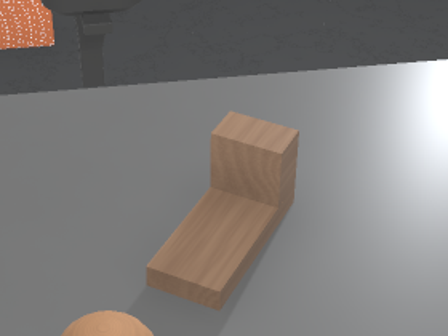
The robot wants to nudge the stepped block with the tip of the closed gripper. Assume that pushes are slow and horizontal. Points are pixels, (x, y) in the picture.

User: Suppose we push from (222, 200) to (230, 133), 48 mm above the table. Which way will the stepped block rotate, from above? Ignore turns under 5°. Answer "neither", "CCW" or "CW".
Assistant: CW
